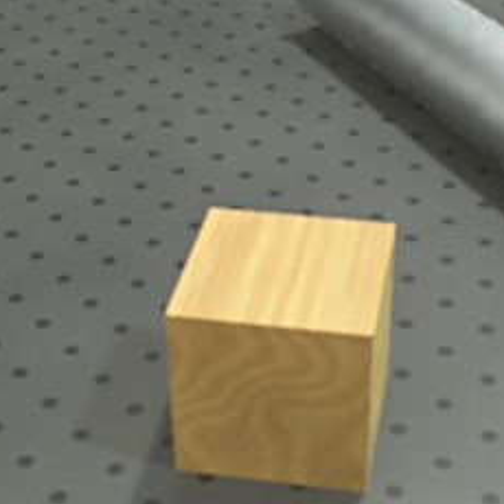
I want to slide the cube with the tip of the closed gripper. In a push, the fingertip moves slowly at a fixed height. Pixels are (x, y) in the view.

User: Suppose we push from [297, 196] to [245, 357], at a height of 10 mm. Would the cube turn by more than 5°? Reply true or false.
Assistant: true
